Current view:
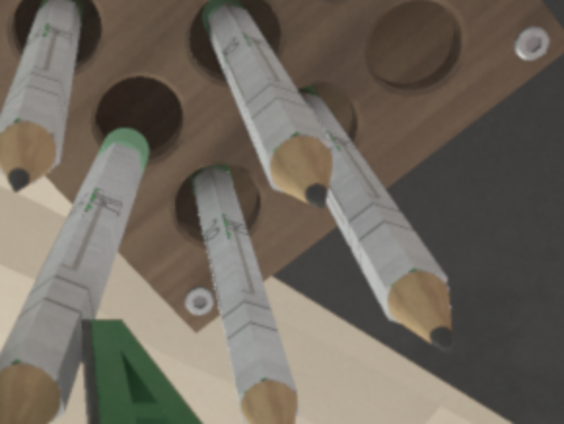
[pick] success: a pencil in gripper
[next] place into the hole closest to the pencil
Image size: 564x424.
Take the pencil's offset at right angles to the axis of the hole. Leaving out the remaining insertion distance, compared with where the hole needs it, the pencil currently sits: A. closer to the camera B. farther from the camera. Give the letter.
B
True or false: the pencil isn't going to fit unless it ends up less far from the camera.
True
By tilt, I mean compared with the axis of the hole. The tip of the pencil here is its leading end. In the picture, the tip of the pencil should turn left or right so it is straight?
left
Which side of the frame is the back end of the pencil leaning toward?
Left
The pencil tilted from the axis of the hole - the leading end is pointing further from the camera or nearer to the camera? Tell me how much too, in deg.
Further, 3 degrees
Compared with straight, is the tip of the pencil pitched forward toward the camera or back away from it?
The tip is pitched back away from the camera.
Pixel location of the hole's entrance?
(139, 120)
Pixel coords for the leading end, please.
(125, 149)
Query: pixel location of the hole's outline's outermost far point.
(141, 162)
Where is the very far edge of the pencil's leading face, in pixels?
(126, 166)
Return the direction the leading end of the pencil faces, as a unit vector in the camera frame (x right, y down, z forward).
[0.17, -0.34, 0.92]
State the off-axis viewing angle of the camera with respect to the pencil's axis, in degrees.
16 degrees
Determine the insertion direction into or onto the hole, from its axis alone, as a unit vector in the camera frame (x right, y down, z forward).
[0.06, -0.39, 0.92]
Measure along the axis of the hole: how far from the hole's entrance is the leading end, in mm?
6.5 mm
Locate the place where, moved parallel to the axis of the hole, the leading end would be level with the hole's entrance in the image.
(125, 139)
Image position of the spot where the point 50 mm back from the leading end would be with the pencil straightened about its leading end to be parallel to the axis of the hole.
(129, 256)
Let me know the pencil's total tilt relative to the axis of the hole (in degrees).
7 degrees
